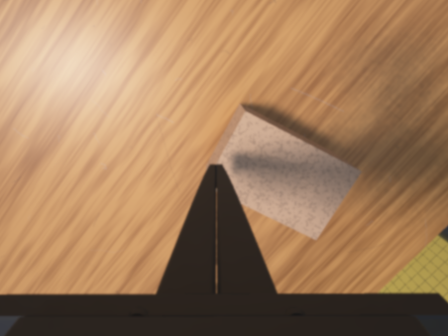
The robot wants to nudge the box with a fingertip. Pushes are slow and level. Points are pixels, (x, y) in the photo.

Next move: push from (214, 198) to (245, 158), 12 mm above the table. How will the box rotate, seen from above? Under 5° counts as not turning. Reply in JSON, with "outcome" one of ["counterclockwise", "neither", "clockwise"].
{"outcome": "clockwise"}
